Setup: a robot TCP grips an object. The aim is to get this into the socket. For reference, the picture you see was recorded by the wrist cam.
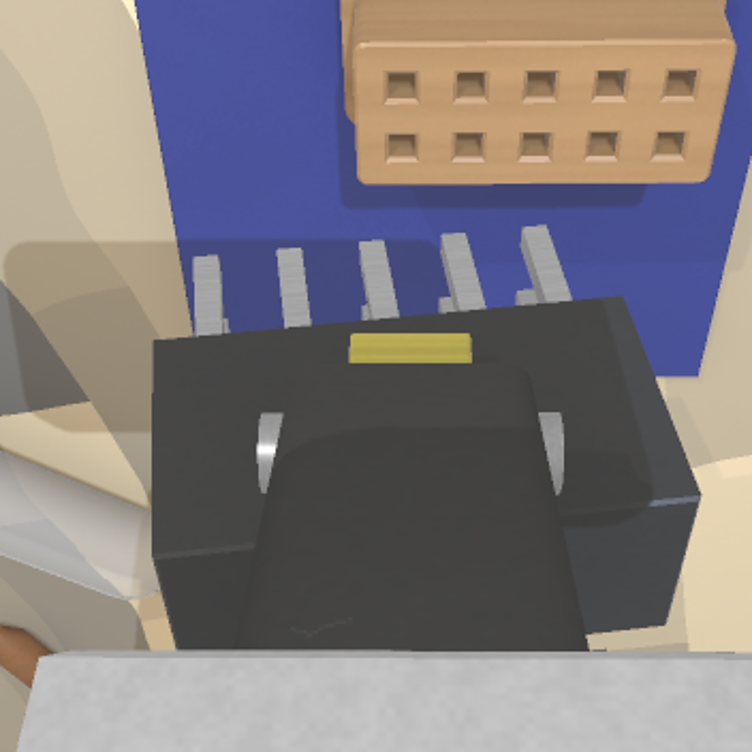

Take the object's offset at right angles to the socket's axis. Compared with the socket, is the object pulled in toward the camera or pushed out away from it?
Pulled in
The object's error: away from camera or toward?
Toward the camera.
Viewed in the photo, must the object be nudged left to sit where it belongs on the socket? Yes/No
No
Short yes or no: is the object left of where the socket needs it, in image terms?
Yes
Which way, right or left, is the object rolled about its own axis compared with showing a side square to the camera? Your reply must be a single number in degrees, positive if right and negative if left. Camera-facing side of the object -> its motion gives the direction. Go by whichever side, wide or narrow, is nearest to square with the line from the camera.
6.8
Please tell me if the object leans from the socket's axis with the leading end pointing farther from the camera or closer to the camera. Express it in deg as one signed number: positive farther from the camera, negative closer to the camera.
-0.8
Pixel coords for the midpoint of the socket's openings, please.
(538, 117)
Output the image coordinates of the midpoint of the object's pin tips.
(372, 282)
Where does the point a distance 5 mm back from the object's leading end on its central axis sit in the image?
(378, 315)
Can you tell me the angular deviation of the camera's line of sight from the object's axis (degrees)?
40.0°
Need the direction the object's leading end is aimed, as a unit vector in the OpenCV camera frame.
[-0.12, -0.74, 0.67]
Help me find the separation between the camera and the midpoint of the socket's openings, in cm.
14.9 cm
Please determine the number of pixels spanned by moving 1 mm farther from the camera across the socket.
7.5
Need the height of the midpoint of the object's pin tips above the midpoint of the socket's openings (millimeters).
30.9 mm
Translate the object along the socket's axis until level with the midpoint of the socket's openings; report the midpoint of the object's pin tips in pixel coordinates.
(377, 113)
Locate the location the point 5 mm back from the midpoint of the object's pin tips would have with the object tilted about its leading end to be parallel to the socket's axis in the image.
(371, 315)
